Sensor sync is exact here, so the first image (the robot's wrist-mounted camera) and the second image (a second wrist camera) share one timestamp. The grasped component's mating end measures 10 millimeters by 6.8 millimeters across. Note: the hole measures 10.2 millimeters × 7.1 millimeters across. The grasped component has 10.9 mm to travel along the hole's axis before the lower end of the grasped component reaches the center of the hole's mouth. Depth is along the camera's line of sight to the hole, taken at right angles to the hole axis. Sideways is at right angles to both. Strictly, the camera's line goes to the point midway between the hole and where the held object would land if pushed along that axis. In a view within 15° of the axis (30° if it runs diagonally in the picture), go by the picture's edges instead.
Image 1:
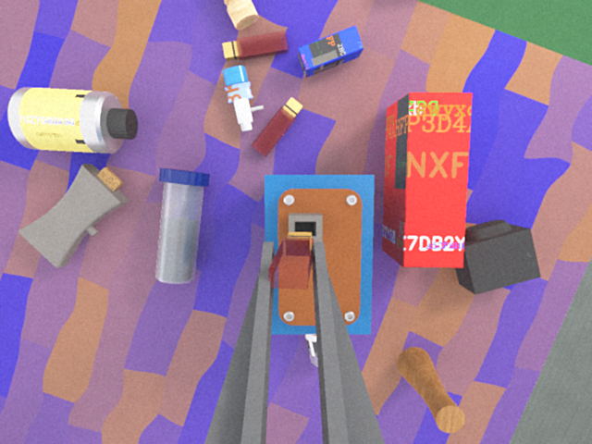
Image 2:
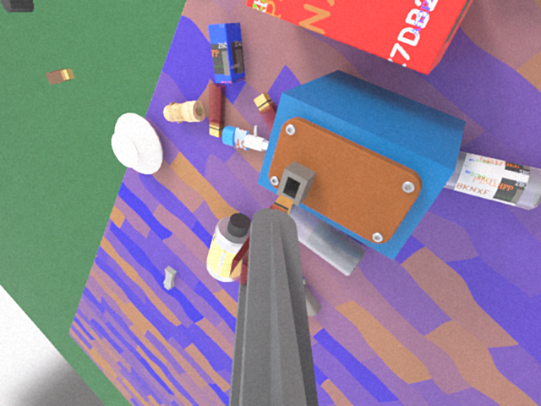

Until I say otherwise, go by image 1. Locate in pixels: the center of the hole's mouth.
(305, 229)
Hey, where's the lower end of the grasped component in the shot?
(300, 239)
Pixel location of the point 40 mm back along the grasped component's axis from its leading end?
(289, 273)
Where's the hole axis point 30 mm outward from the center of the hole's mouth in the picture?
(308, 240)
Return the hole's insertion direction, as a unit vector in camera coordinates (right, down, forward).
[0.00, -0.10, 1.00]
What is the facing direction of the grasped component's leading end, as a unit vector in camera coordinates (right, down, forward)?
[0.12, -0.21, 0.97]
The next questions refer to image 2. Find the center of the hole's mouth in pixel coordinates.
(291, 187)
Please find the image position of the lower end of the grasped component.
(284, 204)
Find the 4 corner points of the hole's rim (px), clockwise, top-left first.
(288, 176), (300, 182), (294, 199), (282, 192)
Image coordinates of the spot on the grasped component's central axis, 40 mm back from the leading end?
(244, 265)
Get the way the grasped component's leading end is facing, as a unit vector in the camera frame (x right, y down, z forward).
[0.43, -0.56, 0.71]
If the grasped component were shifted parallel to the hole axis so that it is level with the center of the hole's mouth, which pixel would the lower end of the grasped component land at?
(295, 194)
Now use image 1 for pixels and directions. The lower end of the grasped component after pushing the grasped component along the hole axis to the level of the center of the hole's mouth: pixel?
(299, 235)
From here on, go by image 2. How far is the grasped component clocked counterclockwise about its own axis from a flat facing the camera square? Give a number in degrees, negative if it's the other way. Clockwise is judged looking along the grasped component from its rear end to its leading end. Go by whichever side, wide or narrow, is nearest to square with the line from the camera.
12.1
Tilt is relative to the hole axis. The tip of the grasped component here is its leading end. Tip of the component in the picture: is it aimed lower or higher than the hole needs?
higher
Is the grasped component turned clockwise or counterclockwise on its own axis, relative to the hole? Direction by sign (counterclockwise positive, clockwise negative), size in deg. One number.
0.0
